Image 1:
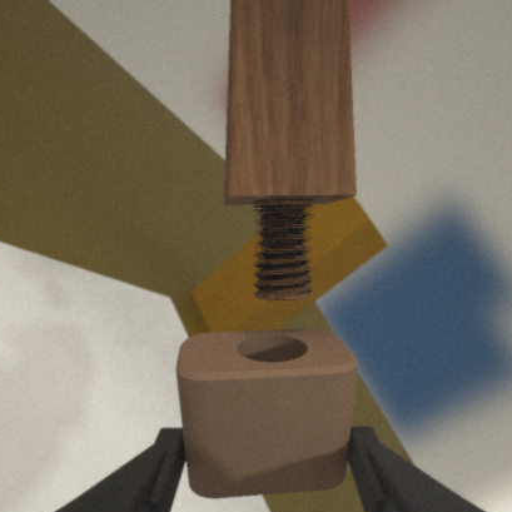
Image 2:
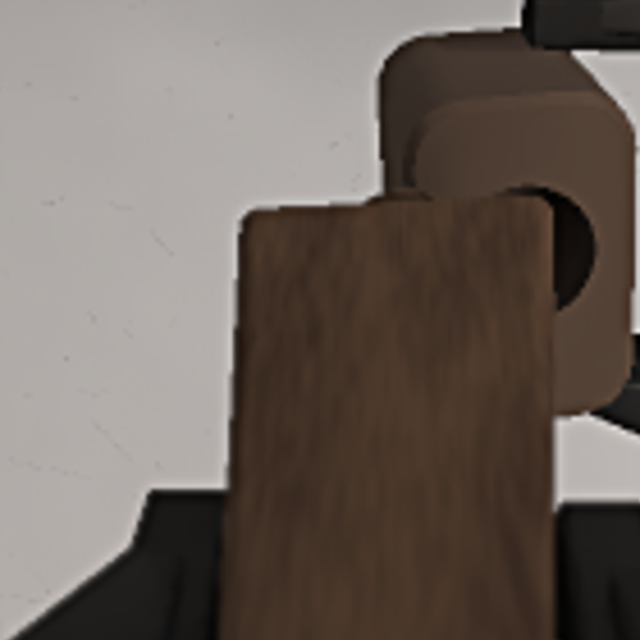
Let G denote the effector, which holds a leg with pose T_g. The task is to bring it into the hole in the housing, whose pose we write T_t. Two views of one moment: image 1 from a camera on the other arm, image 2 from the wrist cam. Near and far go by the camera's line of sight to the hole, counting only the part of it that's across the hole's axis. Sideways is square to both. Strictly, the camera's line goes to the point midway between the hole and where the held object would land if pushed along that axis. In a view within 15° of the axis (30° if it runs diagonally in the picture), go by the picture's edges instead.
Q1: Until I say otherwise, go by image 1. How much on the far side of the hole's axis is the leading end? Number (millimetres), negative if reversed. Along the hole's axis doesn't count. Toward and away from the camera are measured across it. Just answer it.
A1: 15.3
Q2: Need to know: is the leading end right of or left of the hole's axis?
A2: right
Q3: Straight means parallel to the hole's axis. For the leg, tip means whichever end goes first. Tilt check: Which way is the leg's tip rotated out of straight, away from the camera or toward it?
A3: The tip is rotated 7° toward the camera.
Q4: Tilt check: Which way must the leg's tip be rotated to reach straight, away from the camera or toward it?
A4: The tip must be rotated 7° away from the camera.
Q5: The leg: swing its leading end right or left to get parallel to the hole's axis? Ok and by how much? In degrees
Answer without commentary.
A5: left, 1 deg
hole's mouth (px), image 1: [272, 347]
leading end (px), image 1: [283, 296]
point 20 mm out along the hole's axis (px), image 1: [272, 263]
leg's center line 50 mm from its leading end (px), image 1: [283, 72]
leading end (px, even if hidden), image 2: [404, 254]
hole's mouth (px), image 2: [523, 255]
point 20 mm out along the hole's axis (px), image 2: [558, 325]
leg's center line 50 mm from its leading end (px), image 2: [398, 487]
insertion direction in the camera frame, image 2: [-0.08, -0.40, 0.91]
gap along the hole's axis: 8.5 mm
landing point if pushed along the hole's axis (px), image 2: [396, 228]
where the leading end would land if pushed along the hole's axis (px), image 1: [282, 326]
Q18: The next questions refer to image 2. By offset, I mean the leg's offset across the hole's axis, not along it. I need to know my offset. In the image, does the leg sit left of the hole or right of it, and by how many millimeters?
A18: Left of it, 12.5 mm
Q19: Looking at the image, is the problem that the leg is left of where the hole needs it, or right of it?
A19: It's left of it.
